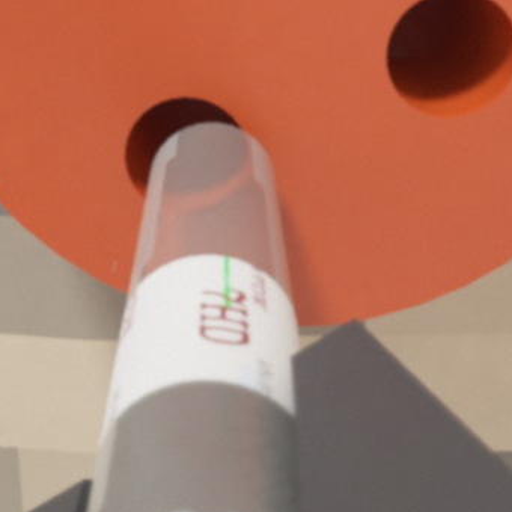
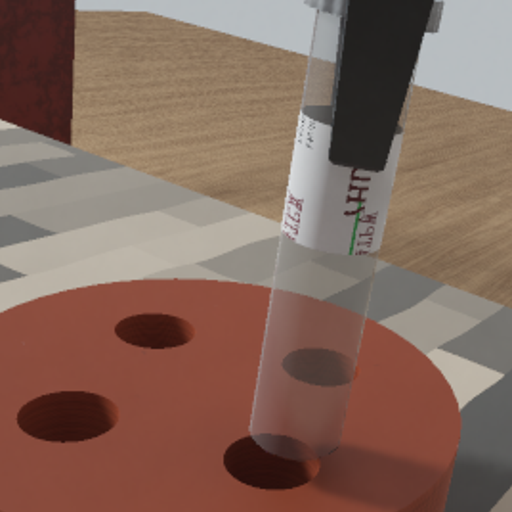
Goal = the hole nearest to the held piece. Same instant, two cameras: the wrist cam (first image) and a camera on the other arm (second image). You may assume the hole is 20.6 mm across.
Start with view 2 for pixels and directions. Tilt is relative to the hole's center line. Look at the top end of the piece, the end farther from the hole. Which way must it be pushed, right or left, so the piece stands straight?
Left
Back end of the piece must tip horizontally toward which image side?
Left
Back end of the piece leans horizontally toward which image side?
Right
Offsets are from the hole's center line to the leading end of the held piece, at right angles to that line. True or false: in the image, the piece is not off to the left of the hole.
True
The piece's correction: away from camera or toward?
Toward the camera.
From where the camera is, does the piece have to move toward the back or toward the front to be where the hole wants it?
front
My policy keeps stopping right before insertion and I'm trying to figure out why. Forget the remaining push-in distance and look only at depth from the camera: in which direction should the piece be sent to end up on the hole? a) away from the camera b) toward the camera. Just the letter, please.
b
